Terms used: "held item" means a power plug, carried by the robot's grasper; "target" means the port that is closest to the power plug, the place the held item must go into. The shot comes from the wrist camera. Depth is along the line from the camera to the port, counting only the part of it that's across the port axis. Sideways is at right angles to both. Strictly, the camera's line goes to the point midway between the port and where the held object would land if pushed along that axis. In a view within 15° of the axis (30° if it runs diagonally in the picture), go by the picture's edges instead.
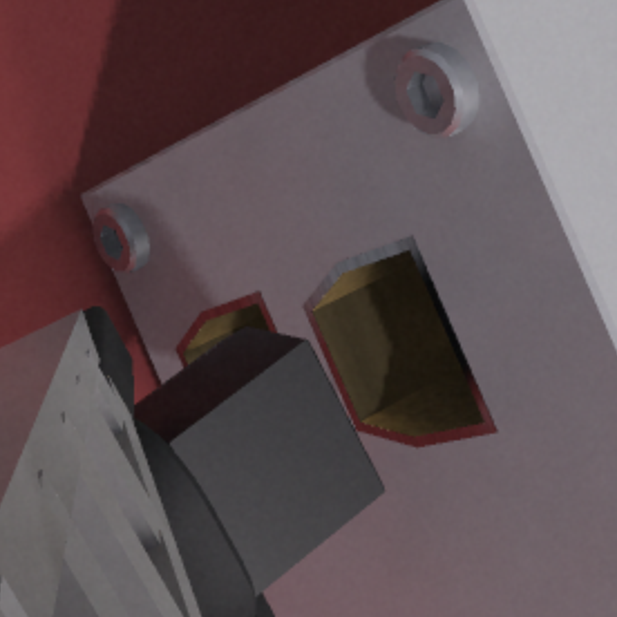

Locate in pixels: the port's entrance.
[389, 351]
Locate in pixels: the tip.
[297, 400]
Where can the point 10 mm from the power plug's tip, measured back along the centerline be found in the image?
[196, 478]
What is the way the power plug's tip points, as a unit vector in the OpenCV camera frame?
[0.77, -0.54, 0.33]
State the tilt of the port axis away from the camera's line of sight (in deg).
52°
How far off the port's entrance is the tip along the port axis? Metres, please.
0.0098 m
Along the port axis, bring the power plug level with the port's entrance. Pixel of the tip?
[389, 352]
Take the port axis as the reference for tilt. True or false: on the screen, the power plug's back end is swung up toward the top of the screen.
False
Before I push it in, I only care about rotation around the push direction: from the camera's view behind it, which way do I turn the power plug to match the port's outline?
Counterclockwise
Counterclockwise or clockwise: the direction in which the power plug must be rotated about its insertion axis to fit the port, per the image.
counterclockwise
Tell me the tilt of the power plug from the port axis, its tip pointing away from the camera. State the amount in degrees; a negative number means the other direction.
-12
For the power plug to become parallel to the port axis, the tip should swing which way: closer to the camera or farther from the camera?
farther
